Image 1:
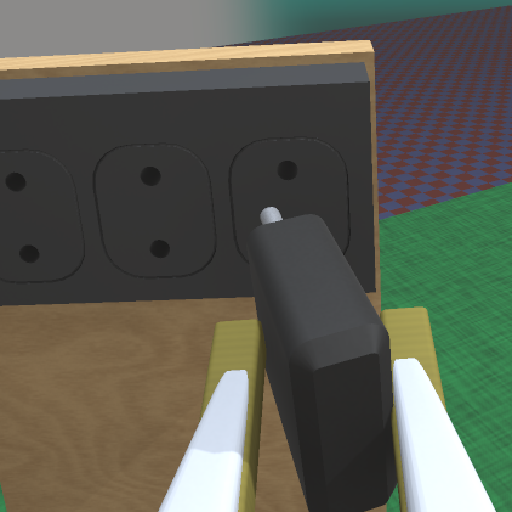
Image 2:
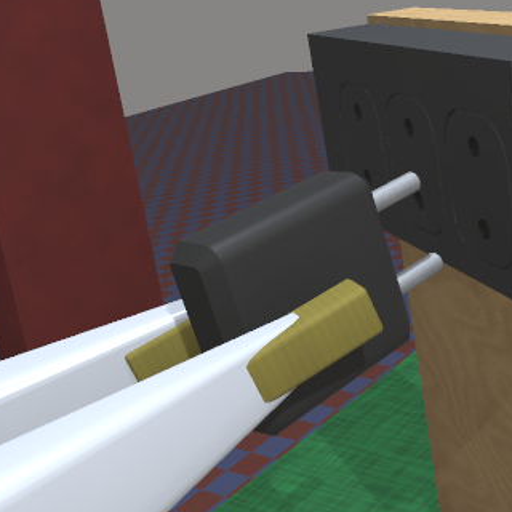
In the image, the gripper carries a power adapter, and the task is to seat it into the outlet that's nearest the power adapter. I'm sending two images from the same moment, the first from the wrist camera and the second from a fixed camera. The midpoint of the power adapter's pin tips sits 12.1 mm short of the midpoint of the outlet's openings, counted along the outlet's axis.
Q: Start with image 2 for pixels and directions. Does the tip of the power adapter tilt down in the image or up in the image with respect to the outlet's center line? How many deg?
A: up, 11 degrees
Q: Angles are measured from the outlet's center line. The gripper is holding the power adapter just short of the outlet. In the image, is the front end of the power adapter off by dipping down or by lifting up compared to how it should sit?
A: up
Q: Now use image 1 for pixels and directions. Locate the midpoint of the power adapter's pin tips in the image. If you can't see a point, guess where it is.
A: [274, 251]
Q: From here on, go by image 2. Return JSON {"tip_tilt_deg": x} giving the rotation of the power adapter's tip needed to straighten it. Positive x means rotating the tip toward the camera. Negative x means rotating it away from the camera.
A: {"tip_tilt_deg": 14}
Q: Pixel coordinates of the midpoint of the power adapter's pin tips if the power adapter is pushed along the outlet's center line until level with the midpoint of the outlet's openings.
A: [474, 206]
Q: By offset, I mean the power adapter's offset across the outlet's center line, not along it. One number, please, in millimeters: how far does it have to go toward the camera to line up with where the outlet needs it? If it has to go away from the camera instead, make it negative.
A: +4.7 mm
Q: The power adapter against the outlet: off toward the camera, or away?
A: away
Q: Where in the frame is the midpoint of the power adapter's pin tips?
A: [426, 220]
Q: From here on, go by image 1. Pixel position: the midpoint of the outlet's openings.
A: [289, 207]
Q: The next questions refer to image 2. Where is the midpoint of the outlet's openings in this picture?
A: [478, 188]
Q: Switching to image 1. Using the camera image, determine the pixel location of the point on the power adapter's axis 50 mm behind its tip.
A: [346, 426]
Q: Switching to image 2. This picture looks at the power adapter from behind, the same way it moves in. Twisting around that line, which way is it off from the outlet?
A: Counterclockwise.
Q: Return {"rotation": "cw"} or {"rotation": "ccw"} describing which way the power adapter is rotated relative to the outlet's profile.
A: {"rotation": "ccw"}
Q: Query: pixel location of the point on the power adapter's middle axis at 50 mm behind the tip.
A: [227, 339]
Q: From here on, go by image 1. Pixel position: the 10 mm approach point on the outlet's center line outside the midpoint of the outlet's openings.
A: [287, 226]
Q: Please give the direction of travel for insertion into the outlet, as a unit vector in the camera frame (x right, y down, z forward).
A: [0.02, -0.28, 0.96]
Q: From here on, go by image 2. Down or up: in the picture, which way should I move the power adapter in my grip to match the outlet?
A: up
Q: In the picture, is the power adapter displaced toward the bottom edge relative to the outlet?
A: Yes
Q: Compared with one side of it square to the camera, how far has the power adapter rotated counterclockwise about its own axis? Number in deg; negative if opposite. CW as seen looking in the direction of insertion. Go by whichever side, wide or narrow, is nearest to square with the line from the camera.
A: -24
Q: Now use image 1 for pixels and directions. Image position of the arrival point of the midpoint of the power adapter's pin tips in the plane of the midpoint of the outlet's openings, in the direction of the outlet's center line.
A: [277, 226]
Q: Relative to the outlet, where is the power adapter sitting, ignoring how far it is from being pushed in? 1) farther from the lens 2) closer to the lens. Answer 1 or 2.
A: 1
